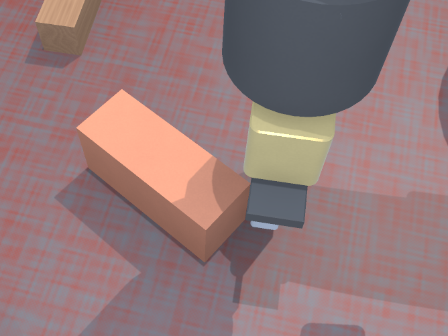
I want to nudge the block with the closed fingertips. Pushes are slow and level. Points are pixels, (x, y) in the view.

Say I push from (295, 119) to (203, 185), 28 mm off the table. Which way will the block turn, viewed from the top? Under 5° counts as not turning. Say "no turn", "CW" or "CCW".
CW
